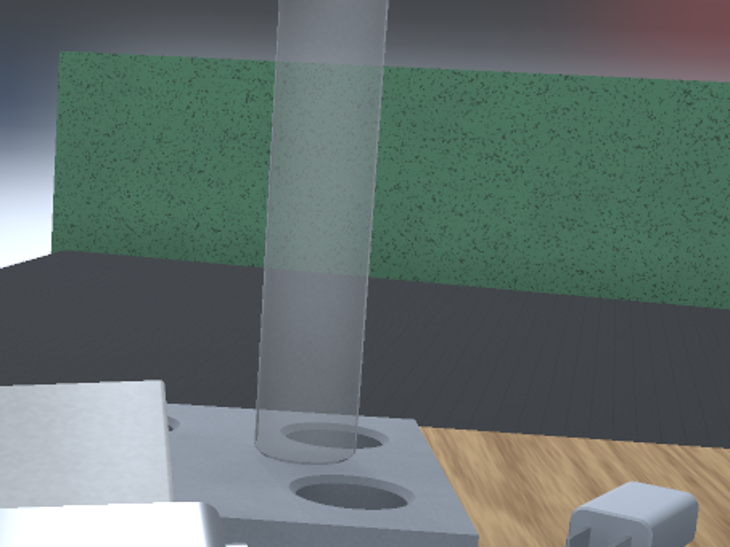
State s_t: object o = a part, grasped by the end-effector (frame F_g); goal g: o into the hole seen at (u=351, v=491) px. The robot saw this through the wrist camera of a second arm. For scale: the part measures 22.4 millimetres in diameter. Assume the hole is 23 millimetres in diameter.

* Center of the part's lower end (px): (304, 451)
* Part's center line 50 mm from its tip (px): (319, 228)
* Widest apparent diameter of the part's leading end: 91 px
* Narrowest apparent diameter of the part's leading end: 25 px
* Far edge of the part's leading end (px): (306, 439)
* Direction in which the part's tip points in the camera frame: [-0.03, 0.97, 0.24]
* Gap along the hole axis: 1.6 mm
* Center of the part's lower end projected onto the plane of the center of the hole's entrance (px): (304, 458)
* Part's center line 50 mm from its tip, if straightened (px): (322, 227)
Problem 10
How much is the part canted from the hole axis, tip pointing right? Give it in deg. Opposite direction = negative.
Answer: 1
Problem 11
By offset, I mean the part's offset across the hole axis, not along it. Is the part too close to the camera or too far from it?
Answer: Too far
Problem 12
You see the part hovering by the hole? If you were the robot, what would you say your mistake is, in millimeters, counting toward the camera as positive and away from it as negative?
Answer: -24.0 mm
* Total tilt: 2°
